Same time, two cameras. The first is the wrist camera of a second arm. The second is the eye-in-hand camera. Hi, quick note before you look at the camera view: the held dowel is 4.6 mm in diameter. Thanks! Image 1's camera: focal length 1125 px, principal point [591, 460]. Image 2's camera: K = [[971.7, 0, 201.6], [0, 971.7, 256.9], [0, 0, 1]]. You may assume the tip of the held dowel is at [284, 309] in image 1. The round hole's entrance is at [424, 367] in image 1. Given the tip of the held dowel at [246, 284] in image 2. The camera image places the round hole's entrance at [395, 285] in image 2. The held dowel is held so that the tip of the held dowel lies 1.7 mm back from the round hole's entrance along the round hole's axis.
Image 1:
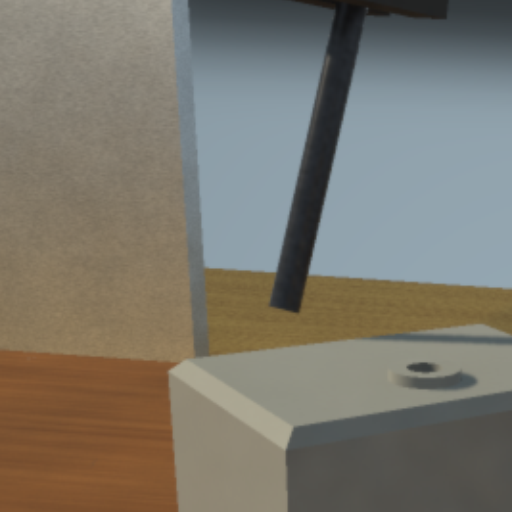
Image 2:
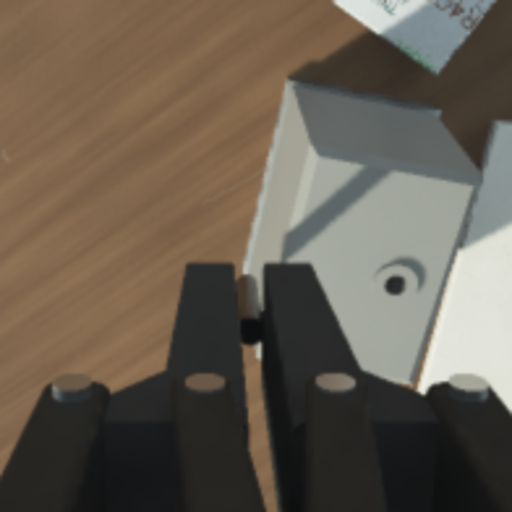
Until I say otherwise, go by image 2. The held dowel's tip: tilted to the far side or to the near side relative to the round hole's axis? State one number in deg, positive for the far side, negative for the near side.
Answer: 19

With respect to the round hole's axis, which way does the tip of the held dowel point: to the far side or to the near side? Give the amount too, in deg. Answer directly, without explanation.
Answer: 19° to the far side

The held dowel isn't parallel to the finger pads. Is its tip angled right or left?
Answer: Right

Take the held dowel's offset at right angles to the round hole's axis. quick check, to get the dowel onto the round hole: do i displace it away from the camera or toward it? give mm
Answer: away from the camera, 9.5 mm

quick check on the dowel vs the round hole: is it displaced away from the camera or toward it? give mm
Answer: toward the camera, 9.5 mm

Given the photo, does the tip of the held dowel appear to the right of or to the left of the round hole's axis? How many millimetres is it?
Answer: 31.0 mm left

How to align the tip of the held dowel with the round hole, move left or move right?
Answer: Right
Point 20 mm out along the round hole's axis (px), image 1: [425, 216]
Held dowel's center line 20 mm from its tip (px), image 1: [313, 179]
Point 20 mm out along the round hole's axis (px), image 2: [413, 329]
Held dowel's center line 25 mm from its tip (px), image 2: [247, 300]
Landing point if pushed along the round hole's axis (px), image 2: [246, 281]
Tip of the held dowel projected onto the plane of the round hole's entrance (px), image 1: [284, 321]
